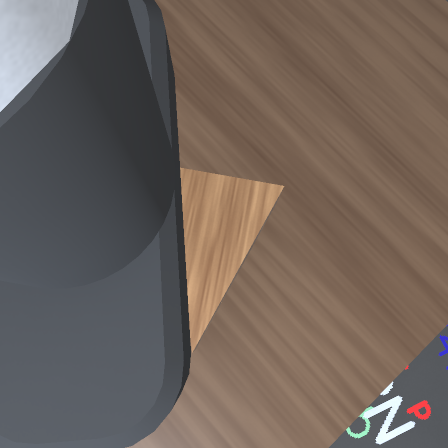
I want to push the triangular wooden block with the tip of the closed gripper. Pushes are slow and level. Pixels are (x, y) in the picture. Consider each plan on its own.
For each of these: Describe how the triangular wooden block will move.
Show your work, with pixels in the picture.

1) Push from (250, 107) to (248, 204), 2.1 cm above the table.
Center of mass: (216, 237)
Looking along the push, its line passes 1.5 cm left of the center of mass.
Pushing on the left turns it clockwise.
Answer: It slides, and turns clockwise by about 15° (seen from above).

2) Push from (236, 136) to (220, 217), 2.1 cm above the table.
Center of mass: (216, 237)
The line of the push goes through the center of mass.
That leaves almost no lever to turn it.
Answer: It slides along with almost no turn.
